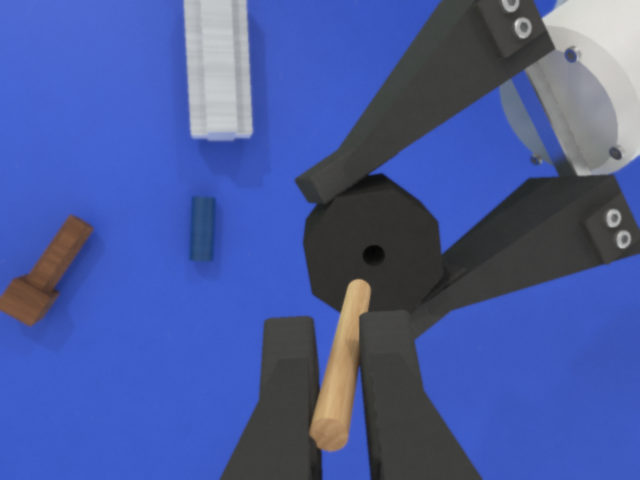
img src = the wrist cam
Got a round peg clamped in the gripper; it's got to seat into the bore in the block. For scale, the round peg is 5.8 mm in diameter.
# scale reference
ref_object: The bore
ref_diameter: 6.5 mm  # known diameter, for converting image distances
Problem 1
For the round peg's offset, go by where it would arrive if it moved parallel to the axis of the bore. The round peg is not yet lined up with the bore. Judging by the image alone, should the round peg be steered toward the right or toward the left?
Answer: Toward the right
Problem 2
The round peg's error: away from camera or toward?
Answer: Away from the camera.
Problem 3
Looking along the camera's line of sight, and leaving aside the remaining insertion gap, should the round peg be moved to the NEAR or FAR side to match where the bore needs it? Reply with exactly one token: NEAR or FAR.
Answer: NEAR
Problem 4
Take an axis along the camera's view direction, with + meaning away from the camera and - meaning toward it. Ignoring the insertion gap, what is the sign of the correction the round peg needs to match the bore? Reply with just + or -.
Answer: -
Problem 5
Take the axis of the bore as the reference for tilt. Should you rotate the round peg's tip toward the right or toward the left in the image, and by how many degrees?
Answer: Toward the left, 9°
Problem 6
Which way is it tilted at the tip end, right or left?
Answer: right
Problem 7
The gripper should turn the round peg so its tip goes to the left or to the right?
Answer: So the tip goes to the left.
